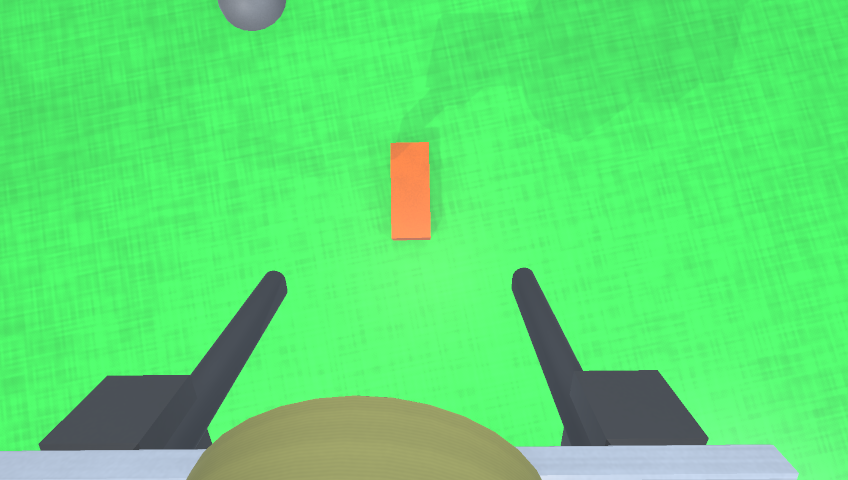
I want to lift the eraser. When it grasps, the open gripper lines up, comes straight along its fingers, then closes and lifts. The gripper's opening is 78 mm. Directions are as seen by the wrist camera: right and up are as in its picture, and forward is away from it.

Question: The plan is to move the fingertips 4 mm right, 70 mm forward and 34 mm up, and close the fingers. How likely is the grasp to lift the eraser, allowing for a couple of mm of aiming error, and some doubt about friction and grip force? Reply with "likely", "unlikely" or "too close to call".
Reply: likely

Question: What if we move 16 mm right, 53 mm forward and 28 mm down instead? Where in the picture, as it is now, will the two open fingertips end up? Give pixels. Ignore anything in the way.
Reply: (359, 328) and (520, 326)

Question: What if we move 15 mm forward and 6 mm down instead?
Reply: (301, 293) and (502, 290)

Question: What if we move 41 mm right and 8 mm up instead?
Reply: (405, 258) and (628, 256)

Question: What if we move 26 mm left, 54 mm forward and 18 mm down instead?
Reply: (272, 306) and (432, 304)

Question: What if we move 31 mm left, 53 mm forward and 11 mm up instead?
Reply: (260, 247) and (421, 245)

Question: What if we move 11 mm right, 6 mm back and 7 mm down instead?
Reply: (313, 305) and (546, 302)

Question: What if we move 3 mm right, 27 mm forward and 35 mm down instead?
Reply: (317, 360) and (504, 358)
